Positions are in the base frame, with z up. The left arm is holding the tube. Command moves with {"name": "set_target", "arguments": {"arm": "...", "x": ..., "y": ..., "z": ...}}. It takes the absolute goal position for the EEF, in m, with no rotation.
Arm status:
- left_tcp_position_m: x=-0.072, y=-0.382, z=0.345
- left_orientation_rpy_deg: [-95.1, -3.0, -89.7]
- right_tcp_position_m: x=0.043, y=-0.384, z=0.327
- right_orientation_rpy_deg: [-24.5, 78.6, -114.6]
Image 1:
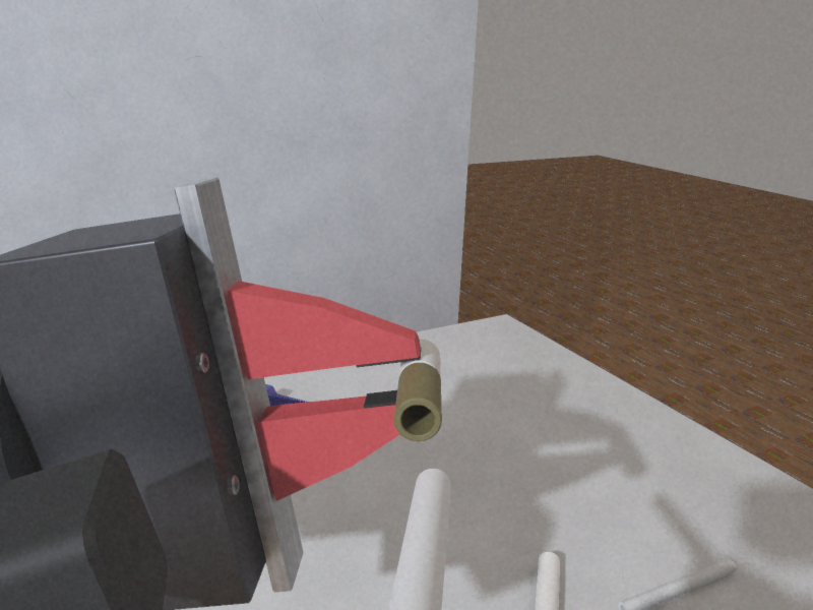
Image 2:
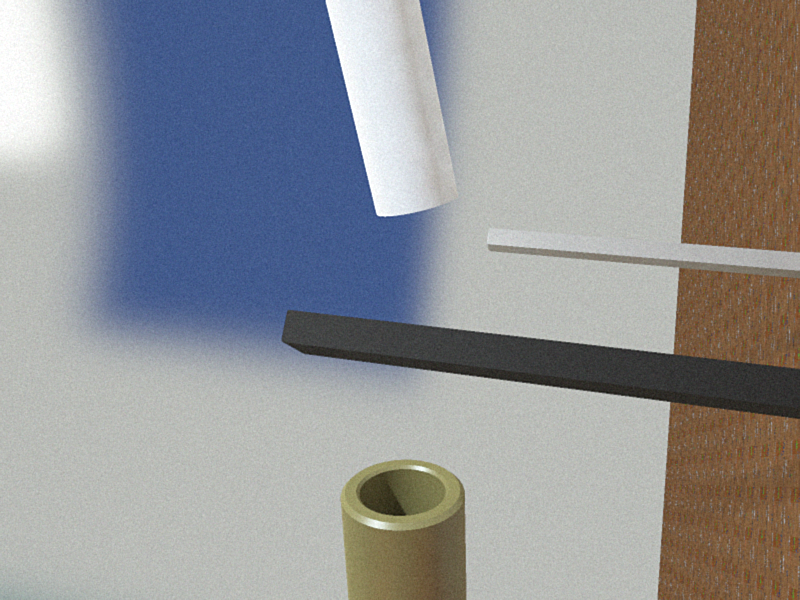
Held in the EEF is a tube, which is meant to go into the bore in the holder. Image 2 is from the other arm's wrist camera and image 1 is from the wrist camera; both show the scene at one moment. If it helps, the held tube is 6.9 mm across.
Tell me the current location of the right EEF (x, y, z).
x=0.043, y=-0.384, z=0.327
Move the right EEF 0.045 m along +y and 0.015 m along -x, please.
{"name": "set_target", "arguments": {"arm": "right", "x": 0.028, "y": -0.339, "z": 0.327}}
